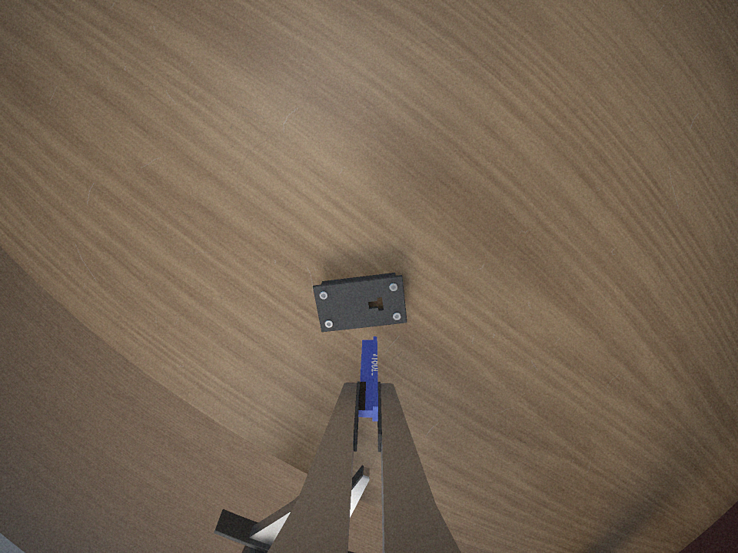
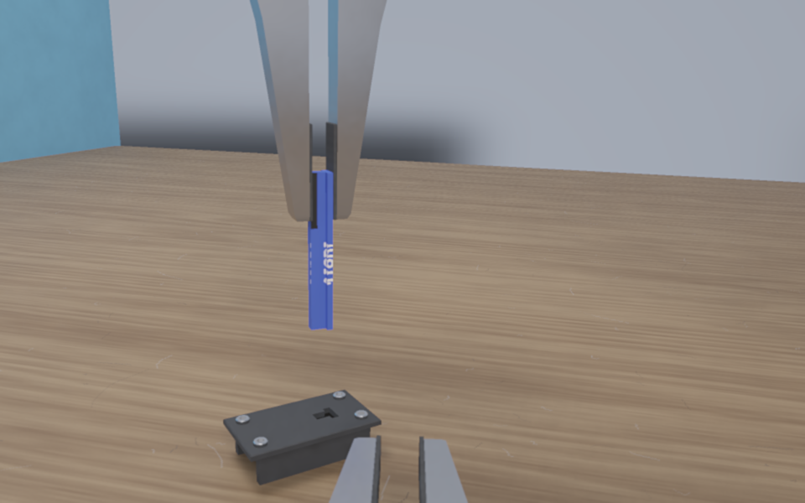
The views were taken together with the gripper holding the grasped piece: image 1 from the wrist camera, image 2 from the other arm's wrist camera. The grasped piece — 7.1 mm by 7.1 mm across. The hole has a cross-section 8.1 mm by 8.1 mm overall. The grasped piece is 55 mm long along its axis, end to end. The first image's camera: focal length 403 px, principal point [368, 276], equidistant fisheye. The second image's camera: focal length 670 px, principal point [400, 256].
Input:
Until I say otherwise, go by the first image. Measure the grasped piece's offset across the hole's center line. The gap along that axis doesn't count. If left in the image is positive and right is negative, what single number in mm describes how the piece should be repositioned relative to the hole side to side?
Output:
-3.0 mm

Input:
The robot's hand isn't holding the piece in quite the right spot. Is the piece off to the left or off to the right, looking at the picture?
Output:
It's off to the left.

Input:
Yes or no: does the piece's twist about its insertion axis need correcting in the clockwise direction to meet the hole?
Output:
No

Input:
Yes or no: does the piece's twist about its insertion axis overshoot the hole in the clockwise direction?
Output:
Yes

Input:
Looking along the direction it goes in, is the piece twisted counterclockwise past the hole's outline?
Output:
No.

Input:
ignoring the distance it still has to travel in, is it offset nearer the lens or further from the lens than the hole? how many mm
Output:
further from the lens, 4.5 mm

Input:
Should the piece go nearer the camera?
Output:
Yes
